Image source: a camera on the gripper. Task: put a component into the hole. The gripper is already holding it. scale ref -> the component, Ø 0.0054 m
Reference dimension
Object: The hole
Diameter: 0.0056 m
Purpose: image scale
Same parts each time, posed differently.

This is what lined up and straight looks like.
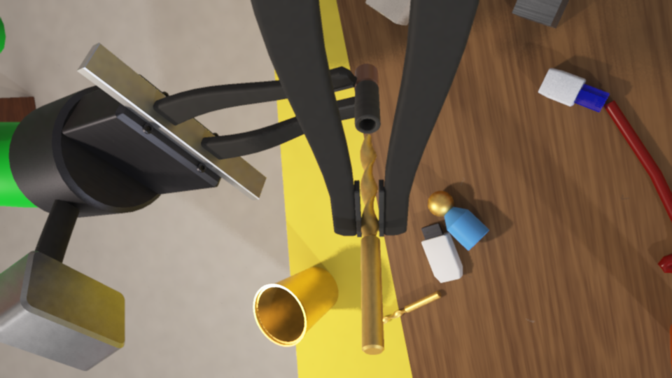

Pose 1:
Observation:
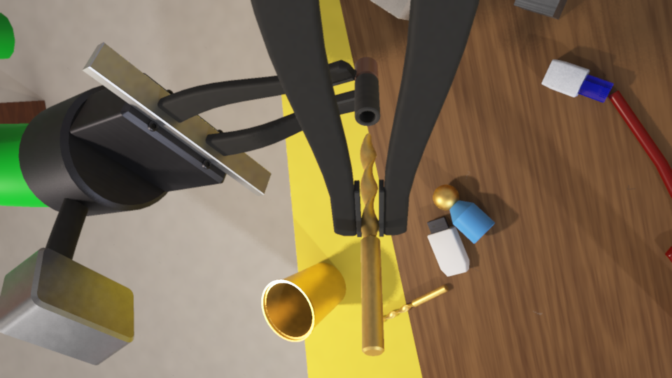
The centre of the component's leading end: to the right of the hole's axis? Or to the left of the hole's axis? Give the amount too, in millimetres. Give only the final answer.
0.0 mm
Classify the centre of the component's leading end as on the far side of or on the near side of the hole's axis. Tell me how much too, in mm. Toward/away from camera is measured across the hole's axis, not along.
0.0 mm
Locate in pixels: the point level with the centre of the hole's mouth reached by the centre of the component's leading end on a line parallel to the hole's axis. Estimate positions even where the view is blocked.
[367, 117]

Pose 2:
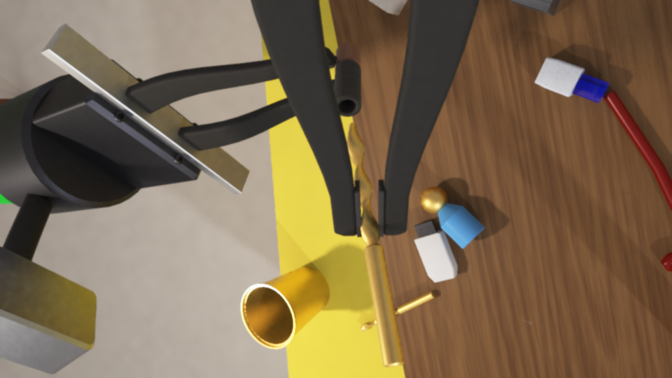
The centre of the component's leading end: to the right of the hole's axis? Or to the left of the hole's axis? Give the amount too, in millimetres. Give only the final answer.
1.7 mm right
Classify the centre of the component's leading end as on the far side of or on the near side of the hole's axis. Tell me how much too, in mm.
3.8 mm to the far side
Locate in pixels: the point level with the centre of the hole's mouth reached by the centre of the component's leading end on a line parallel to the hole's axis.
[352, 116]

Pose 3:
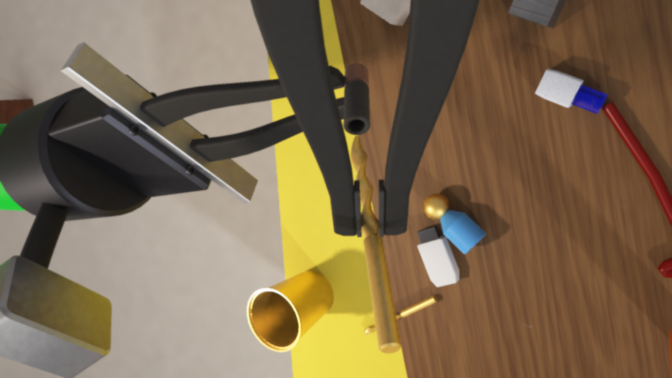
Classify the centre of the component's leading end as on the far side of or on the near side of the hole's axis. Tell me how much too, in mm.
3.9 mm to the far side
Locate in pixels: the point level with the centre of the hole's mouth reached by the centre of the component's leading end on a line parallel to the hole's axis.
[356, 135]

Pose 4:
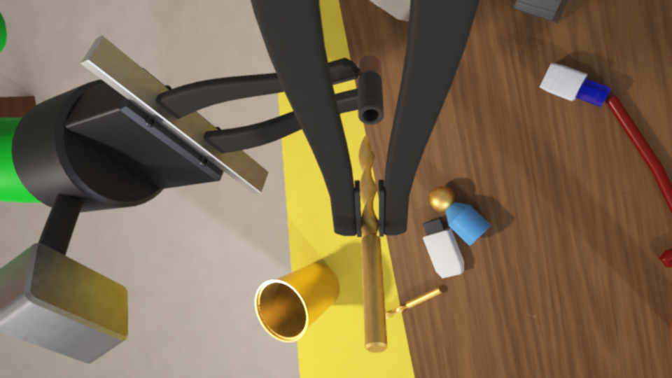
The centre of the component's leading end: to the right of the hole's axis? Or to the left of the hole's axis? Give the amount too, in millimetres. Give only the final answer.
1.9 mm left
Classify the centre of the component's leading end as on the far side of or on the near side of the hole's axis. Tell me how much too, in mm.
2.5 mm to the far side
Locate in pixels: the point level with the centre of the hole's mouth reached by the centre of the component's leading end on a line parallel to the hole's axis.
[365, 121]

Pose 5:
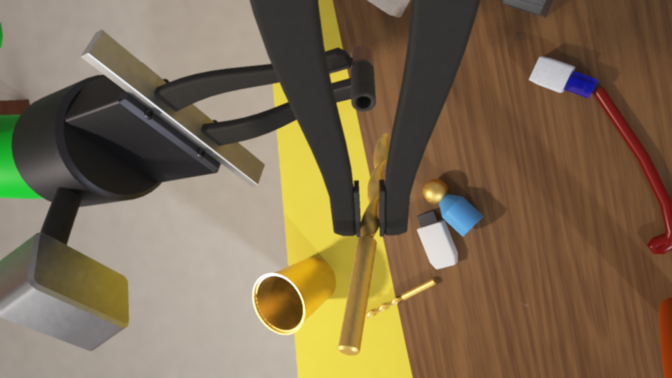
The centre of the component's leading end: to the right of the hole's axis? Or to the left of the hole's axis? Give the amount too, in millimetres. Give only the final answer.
6.5 mm right
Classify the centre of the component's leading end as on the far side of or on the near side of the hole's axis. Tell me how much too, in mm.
0.5 mm to the near side
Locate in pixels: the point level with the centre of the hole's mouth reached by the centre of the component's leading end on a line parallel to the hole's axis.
[381, 100]

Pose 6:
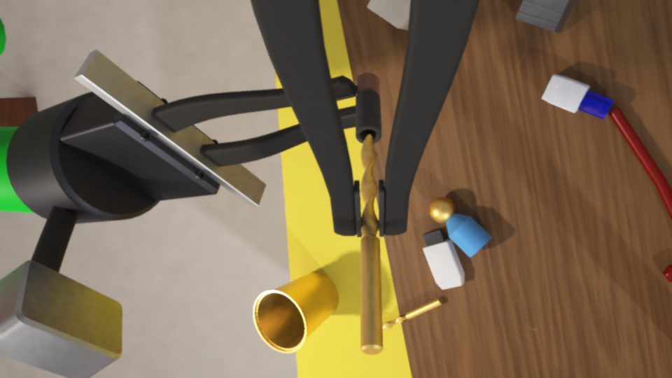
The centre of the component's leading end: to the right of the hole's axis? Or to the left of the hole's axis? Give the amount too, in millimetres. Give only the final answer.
0.1 mm right
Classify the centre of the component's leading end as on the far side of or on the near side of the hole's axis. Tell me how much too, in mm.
0.0 mm
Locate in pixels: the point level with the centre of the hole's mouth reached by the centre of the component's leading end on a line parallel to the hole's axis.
[368, 136]
